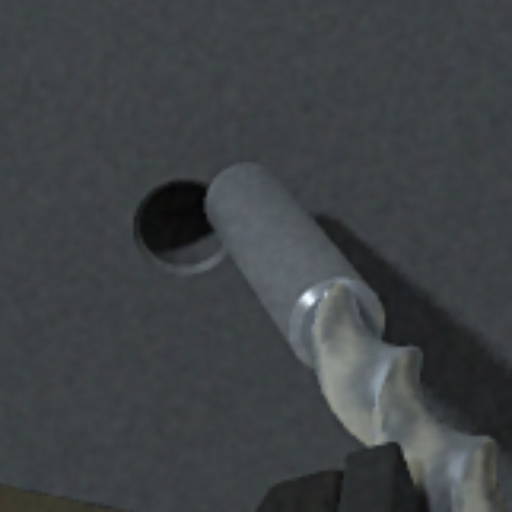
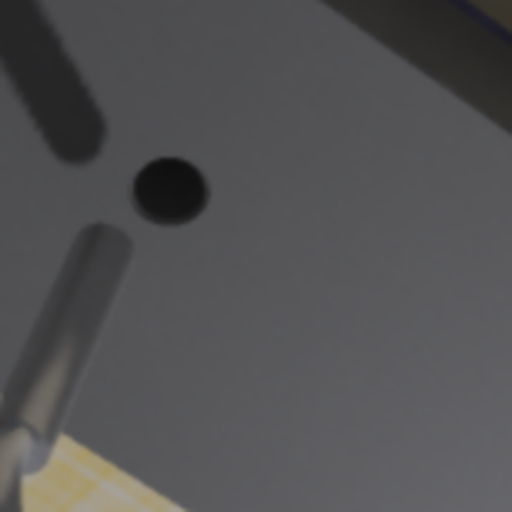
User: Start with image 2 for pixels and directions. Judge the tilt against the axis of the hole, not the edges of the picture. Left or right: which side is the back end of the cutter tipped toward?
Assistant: Left
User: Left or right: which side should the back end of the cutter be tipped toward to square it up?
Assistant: Right
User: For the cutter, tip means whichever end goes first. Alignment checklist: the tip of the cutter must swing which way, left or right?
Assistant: left
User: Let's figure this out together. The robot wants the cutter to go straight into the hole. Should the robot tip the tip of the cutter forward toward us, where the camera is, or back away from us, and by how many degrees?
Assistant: Back away from us, 3 degrees.
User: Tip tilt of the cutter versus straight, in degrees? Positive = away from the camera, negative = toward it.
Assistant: -3°
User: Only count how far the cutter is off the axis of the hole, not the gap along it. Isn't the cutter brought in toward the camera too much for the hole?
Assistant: No
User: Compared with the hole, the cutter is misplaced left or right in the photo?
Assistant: Left
